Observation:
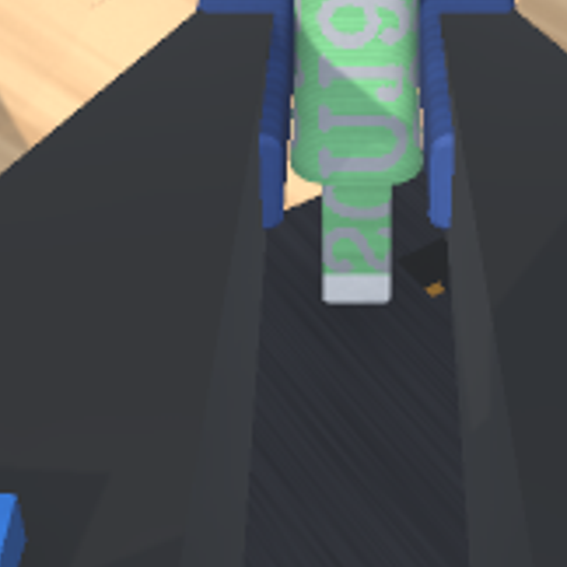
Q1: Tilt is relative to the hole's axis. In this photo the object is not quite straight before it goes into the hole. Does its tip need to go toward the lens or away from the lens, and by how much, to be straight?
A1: Away from the lens, 4.7°
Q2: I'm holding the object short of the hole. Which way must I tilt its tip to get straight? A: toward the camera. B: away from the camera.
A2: B
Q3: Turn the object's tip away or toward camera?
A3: away
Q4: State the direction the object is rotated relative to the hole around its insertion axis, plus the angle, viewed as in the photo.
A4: clockwise, 30.3°
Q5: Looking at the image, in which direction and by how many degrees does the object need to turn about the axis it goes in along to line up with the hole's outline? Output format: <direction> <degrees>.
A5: counterclockwise 30.3
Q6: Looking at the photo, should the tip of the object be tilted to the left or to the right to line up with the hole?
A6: To the right.
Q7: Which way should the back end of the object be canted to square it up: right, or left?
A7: It should be canted left.
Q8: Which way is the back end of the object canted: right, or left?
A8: It's canted right.
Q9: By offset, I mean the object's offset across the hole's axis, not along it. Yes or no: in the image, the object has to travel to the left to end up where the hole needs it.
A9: No
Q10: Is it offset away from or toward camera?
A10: Toward
